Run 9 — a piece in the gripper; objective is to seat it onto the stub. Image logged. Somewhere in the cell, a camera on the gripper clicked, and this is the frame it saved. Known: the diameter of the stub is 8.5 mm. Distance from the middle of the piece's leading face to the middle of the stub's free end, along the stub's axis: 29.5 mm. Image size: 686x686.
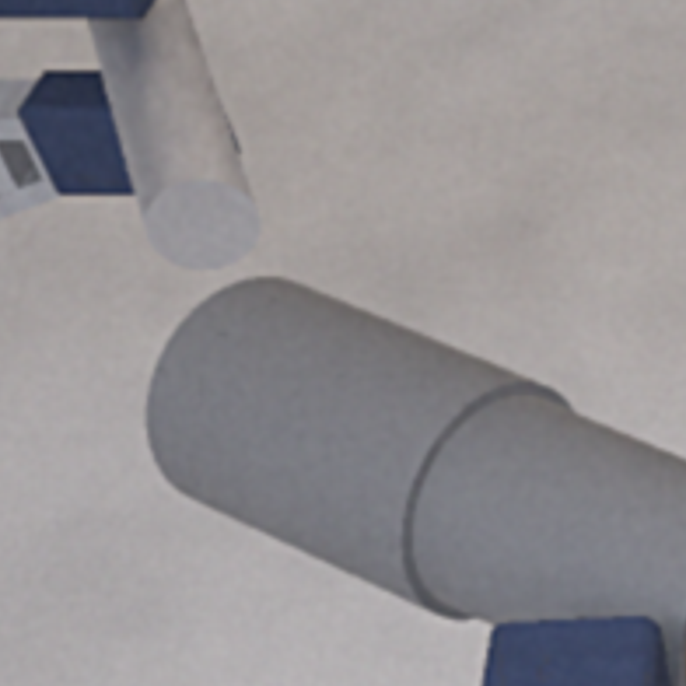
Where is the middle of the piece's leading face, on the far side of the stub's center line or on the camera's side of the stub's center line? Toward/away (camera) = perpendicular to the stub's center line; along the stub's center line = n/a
Camera's side
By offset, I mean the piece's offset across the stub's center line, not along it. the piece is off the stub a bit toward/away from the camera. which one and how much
toward, 5 mm
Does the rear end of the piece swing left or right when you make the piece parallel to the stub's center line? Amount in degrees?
34 degrees left
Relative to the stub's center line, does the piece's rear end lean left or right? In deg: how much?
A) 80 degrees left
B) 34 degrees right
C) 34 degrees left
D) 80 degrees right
B
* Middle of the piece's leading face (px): (247, 391)
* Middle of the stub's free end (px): (203, 225)
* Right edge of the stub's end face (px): (259, 215)
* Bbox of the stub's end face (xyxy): [145, 179, 260, 270]
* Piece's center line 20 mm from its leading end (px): (466, 488)
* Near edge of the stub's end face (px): (189, 180)
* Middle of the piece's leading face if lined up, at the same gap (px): (273, 449)
